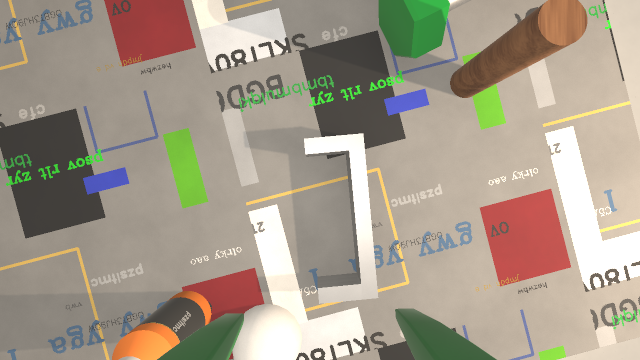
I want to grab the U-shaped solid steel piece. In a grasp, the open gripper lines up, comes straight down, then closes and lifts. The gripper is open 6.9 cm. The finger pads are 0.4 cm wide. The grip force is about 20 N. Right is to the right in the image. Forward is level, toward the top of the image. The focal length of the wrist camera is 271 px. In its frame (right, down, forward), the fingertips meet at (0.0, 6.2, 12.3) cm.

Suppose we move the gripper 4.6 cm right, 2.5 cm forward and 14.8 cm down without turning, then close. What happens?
It's held firmly, and lifts cleanly.

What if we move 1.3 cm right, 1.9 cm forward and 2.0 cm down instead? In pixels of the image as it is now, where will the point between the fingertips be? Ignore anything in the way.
(344, 260)

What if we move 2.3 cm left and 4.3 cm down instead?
(281, 280)

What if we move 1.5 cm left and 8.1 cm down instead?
(298, 260)

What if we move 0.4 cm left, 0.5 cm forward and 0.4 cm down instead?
(310, 301)

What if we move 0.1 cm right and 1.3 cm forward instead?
(321, 285)

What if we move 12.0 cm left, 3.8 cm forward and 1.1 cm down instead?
(75, 227)

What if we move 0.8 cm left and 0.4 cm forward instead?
(302, 305)
